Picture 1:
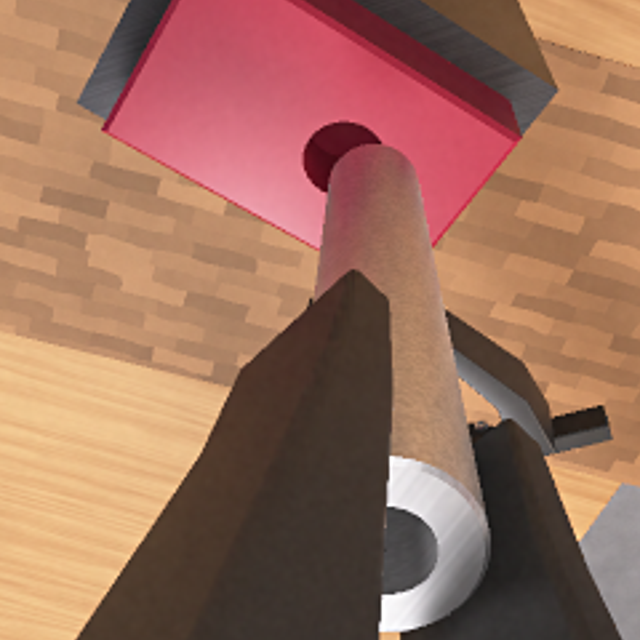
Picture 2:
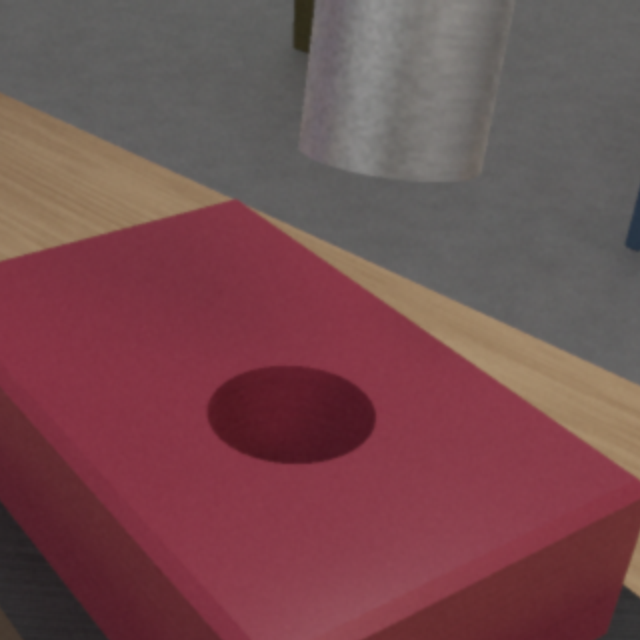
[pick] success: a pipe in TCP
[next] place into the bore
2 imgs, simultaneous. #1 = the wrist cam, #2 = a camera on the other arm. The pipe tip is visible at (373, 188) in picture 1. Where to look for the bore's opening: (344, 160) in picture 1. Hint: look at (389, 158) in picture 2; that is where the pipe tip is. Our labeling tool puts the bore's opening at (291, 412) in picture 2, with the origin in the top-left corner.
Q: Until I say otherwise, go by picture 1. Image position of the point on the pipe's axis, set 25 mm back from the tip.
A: (374, 222)
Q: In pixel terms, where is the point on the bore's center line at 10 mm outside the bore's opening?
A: (343, 178)
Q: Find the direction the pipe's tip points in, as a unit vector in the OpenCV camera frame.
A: [0.04, -0.34, 0.94]
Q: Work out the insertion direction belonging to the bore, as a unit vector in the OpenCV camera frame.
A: [0.04, -0.53, 0.85]
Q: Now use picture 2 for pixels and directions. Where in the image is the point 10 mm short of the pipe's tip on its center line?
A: (405, 58)
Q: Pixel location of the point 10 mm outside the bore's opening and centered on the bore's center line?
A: (295, 341)
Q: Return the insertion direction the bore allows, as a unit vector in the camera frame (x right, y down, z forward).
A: [-0.04, 0.74, 0.67]
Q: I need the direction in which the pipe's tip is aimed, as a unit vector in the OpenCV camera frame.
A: [-0.11, 0.85, 0.51]
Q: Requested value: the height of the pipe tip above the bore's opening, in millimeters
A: 30.4
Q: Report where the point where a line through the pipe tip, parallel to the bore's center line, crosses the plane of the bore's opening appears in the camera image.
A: (365, 393)
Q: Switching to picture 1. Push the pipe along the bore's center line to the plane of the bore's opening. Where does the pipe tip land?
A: (372, 131)
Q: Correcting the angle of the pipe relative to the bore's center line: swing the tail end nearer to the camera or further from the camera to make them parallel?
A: further
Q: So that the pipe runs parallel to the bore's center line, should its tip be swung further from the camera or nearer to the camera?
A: nearer
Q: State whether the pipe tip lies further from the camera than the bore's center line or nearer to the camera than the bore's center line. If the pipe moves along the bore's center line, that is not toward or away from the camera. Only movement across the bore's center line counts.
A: nearer
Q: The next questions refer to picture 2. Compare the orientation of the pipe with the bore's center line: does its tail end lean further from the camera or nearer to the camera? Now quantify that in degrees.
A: 11° further
